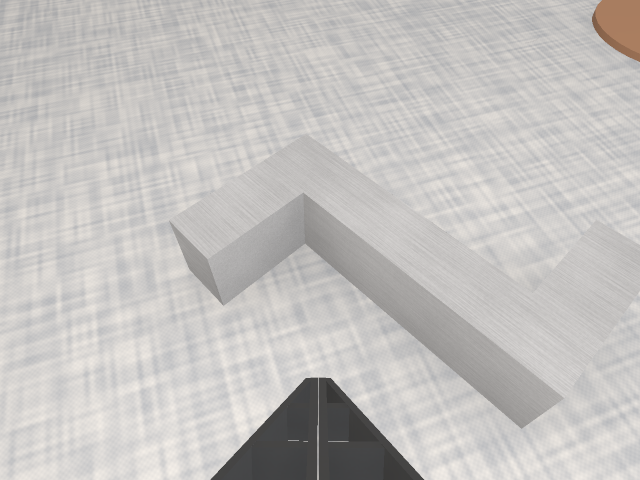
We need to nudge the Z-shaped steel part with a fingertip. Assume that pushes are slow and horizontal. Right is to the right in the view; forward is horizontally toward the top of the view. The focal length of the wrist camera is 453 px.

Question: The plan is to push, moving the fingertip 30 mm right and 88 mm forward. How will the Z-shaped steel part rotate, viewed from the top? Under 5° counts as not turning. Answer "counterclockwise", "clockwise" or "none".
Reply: clockwise
